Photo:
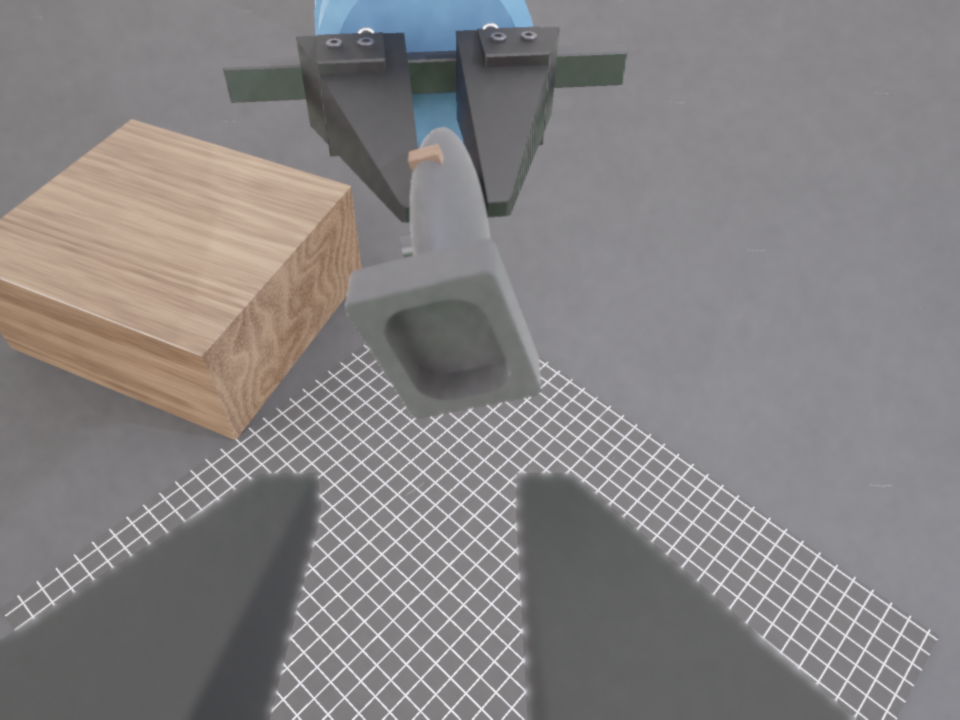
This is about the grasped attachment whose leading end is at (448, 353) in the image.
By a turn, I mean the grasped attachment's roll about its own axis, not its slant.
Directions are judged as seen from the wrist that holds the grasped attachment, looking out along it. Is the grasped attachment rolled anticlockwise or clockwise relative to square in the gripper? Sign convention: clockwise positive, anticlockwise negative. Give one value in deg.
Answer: +19

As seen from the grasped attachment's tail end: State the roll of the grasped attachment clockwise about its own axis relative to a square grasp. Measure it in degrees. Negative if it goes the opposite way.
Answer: +19

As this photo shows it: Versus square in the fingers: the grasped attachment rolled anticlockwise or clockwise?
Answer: anticlockwise

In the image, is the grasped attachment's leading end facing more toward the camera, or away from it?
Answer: toward
